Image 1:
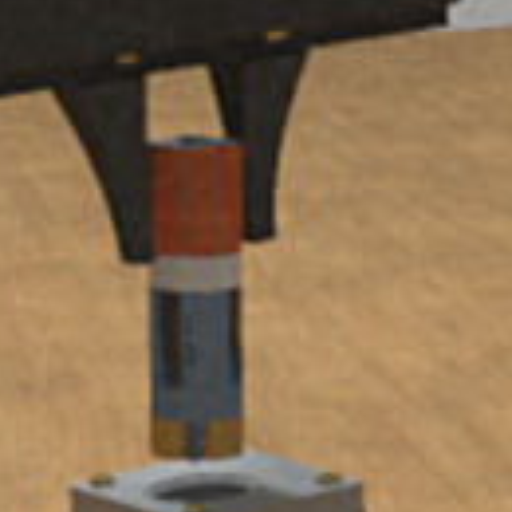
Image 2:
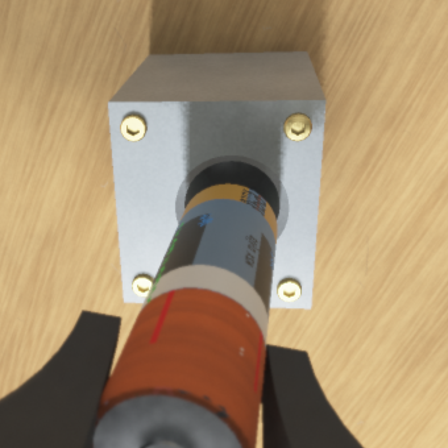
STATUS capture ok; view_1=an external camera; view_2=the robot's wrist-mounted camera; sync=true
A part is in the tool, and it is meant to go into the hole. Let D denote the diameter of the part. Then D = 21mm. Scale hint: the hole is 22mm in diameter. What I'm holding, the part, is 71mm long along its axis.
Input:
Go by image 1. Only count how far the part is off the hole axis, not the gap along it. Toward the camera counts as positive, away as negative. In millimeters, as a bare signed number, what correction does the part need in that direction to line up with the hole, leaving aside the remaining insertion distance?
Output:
1
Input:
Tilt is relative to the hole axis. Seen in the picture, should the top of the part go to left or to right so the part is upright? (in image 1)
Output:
left
